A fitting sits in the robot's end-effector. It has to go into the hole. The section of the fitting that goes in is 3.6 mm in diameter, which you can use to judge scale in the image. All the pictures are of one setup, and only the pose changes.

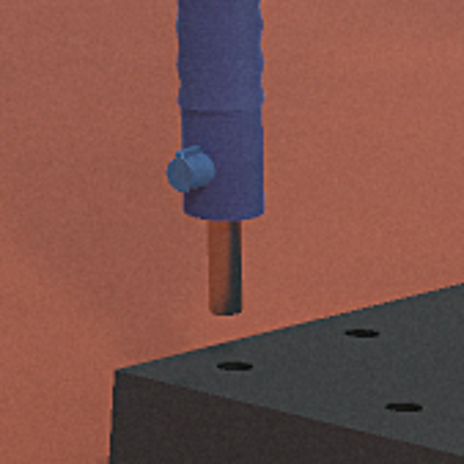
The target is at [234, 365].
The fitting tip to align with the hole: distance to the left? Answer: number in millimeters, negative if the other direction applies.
-1.3
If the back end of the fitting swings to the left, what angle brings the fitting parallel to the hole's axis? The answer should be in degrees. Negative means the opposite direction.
-5
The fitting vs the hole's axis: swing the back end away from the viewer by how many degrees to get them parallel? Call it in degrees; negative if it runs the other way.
4
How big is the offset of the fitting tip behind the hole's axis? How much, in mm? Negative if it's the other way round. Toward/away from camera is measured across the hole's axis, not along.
-2.4
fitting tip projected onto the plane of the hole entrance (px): [222, 370]

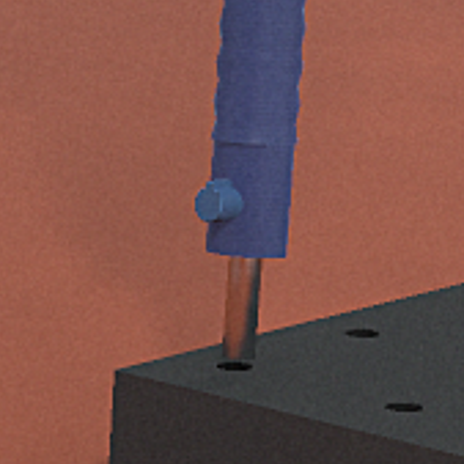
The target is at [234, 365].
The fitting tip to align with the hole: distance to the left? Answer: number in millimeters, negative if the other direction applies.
0.3
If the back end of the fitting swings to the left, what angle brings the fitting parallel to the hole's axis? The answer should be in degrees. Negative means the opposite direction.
1
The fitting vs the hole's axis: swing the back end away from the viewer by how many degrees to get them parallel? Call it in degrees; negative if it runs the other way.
-6
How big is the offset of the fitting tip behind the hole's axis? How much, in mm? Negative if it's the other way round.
-4.1
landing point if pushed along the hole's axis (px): [237, 375]

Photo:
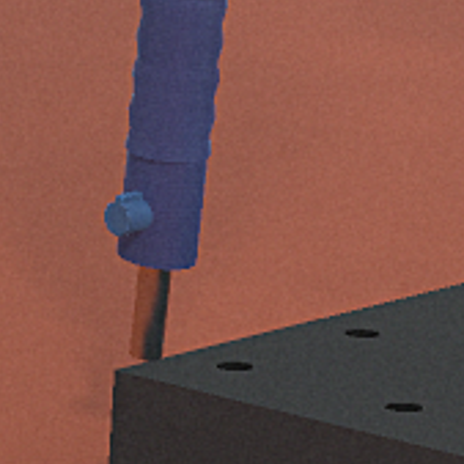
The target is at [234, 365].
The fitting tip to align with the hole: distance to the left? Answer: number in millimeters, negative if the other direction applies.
-9.6
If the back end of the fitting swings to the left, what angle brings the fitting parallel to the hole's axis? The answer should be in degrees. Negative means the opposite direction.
3
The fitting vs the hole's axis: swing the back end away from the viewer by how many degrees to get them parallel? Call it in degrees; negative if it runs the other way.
5
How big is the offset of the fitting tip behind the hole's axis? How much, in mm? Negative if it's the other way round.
1.9
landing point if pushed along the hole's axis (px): [145, 358]

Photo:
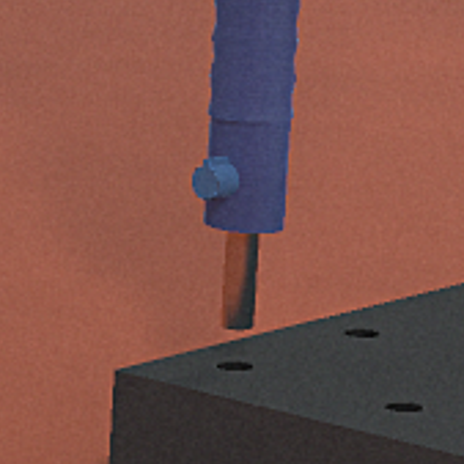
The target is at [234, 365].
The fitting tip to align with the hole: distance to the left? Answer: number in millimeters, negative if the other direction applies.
0.0
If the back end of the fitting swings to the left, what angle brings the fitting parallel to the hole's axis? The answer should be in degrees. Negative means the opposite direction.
0
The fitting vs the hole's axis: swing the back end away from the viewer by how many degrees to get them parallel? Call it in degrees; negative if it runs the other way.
0
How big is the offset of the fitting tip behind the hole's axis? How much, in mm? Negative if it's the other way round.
0.0
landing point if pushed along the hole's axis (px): [234, 365]
